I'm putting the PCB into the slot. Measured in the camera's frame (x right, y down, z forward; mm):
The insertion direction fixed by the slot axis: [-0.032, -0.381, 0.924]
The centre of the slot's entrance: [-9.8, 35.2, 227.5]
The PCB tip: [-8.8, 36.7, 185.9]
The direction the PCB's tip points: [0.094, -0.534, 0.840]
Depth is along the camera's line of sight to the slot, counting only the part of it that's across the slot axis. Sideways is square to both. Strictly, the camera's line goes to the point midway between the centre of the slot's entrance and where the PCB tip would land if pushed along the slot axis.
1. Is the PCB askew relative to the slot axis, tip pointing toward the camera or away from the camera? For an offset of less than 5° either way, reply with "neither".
toward
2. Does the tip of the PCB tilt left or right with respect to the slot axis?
right
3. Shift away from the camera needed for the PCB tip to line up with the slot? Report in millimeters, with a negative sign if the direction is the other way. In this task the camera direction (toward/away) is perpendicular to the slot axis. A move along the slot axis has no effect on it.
14
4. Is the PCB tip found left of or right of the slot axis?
left
